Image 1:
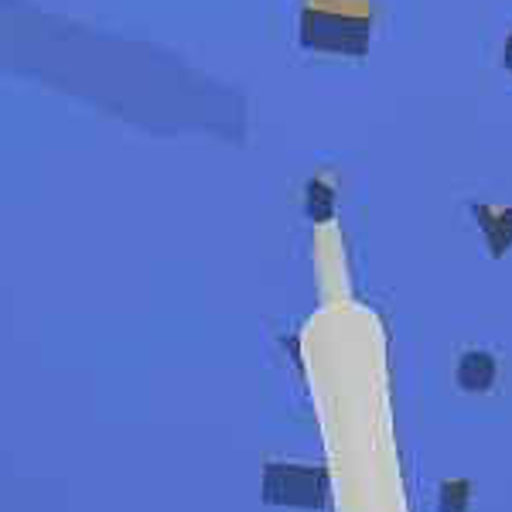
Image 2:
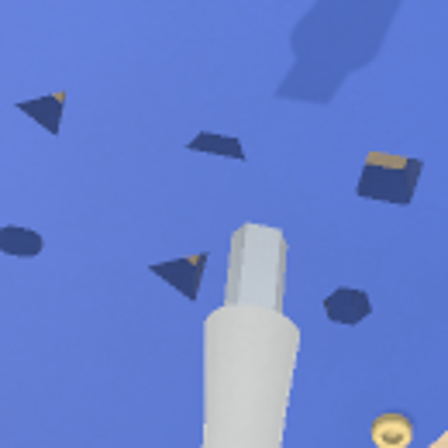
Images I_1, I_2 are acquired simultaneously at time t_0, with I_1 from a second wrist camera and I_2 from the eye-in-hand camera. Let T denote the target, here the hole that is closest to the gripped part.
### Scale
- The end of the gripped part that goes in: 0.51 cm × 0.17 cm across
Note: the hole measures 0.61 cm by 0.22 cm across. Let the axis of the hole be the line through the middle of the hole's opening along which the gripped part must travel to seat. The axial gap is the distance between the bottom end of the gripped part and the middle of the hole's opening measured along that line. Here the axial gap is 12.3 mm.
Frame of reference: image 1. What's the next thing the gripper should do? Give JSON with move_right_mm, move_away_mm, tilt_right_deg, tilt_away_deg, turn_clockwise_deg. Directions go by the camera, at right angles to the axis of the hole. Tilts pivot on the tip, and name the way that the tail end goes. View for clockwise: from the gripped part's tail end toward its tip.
{"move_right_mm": -0.6, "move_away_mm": 4.3, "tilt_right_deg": -9, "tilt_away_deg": -3, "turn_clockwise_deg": 1}

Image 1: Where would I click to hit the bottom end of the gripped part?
[324, 241]

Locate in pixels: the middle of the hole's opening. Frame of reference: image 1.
[320, 199]

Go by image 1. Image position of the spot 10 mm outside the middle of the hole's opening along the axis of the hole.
[314, 266]

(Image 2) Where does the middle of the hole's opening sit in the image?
[217, 144]

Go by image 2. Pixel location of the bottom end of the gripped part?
[261, 232]

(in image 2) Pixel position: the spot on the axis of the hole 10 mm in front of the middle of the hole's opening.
[217, 203]

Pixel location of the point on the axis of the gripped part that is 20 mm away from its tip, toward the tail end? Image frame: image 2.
[245, 401]

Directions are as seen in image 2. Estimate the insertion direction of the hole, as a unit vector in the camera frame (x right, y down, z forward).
[0.10, -0.48, 0.87]

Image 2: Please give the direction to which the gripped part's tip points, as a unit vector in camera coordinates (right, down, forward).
[0.17, -0.60, 0.78]

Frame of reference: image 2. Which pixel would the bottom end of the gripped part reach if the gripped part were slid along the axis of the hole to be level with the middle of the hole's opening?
[259, 158]

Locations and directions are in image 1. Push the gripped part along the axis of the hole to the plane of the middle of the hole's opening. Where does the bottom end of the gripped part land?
[330, 157]

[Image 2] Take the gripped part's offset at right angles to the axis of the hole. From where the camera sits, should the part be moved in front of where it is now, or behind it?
in front

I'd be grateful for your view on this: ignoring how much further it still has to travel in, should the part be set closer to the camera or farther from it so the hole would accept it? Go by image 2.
closer
